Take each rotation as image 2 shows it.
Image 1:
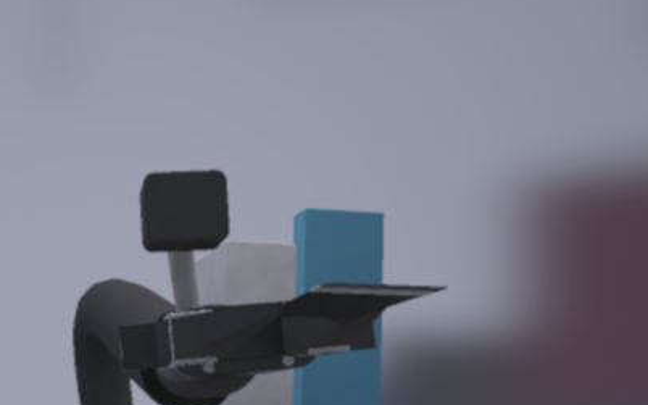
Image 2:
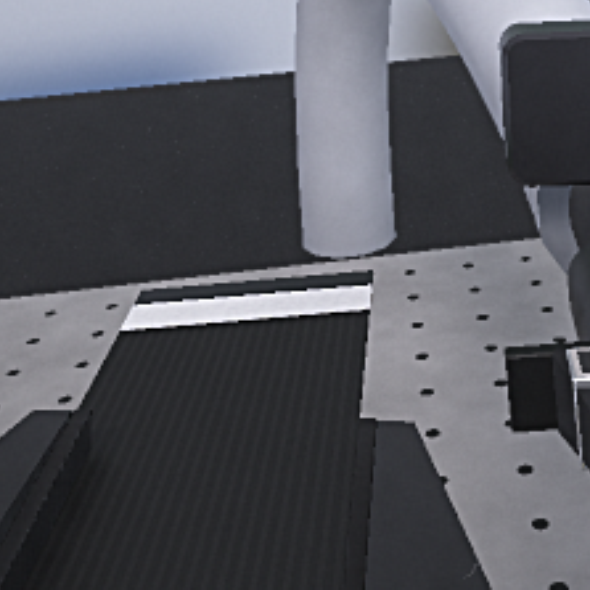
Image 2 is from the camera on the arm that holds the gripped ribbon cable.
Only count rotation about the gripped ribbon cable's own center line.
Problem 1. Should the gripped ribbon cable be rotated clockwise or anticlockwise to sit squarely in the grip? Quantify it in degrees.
clockwise, 7°
